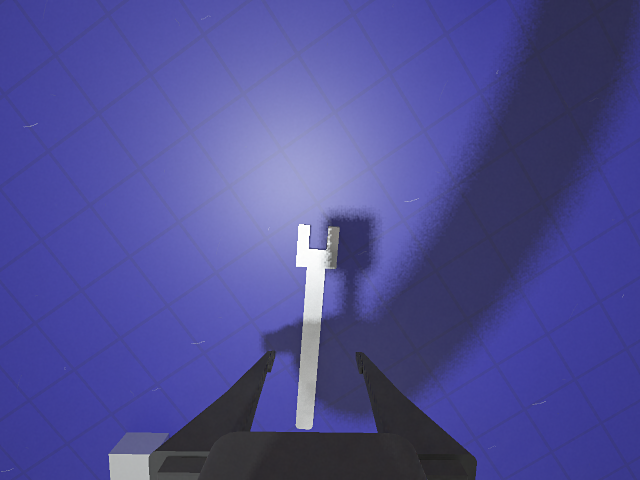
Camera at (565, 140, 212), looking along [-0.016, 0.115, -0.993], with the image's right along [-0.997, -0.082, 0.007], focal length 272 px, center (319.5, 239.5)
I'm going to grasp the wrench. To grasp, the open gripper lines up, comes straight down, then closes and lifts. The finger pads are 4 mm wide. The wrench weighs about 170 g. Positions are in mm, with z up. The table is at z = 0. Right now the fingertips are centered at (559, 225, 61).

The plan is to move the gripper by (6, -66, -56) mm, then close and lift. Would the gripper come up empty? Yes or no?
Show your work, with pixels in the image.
Open fingertips: (284, 232) and (346, 233)
Their height above the table: 4 mm
Way in: clear.
The fingers overlap it by 4 mm from their tips.
Width at the pads: 30 mm
Once gripped, the pads press on it head-on.
Weight: about 170 g
Center of mass: (312, 320), 70 mm horizontally from the middle of where it's gripped
The pads can hold that.
Answer: No

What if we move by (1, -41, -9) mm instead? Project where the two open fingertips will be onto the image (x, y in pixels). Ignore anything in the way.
(280, 281) and (358, 282)

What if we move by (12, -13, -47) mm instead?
(270, 303) and (333, 304)

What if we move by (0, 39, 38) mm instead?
(257, 475) and (358, 476)

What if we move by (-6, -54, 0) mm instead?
(292, 264) and (376, 266)

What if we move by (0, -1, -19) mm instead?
(280, 336) and (351, 337)

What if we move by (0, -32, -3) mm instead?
(279, 298) and (360, 300)

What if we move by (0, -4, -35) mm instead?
(283, 322) and (349, 323)
